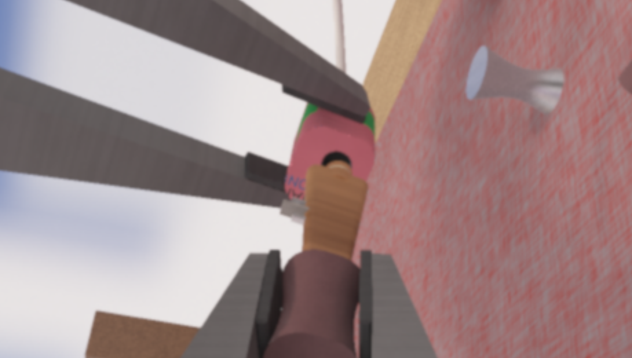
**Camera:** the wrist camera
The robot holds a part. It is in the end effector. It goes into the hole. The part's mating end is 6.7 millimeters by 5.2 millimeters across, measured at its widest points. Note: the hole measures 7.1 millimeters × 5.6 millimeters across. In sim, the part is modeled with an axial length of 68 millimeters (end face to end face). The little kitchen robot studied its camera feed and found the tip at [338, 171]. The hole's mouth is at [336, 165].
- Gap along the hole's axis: 8.2 mm
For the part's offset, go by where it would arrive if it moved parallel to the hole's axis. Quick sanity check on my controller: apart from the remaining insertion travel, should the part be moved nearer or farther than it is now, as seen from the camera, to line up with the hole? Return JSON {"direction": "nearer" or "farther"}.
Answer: {"direction": "farther"}
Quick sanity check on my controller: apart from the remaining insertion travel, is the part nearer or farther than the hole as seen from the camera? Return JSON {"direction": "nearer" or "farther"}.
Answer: {"direction": "nearer"}
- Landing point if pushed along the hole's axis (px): [340, 155]
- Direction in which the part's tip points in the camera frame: [0.06, -0.61, 0.79]
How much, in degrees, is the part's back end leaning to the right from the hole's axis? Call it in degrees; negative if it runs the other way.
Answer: -1
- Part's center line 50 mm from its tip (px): [320, 299]
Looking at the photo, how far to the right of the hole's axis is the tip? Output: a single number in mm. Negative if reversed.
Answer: 0.7
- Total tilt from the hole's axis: 1°
